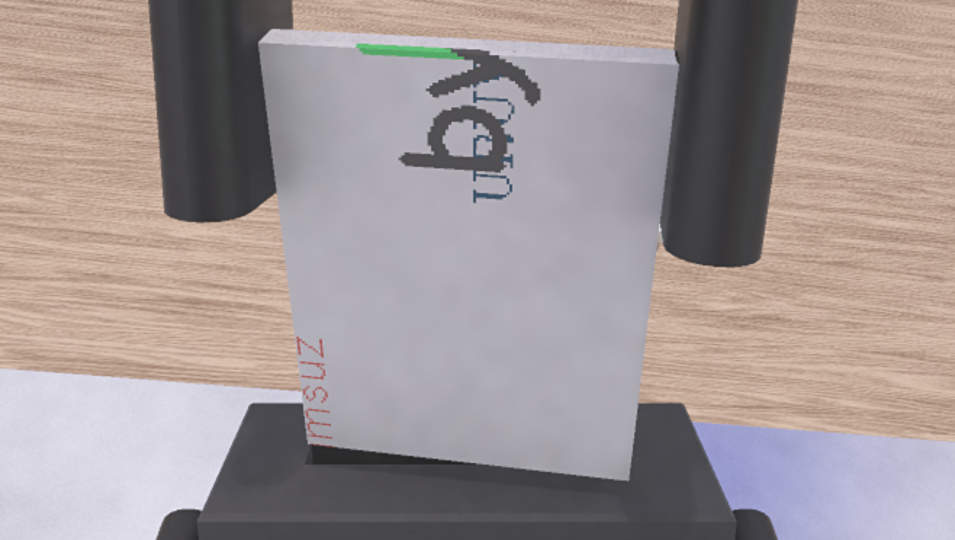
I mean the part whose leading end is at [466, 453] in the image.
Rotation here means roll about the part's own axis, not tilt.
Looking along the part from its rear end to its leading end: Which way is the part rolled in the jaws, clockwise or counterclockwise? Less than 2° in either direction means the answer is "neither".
neither
